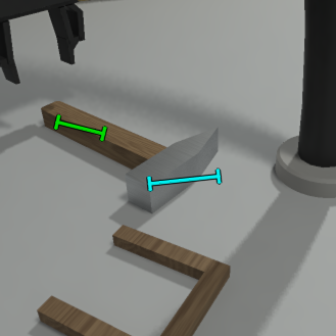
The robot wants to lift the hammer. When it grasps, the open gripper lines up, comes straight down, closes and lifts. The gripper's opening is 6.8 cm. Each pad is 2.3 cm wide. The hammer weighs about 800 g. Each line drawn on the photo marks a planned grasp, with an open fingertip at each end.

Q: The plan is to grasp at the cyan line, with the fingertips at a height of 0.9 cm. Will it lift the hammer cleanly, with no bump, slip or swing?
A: No
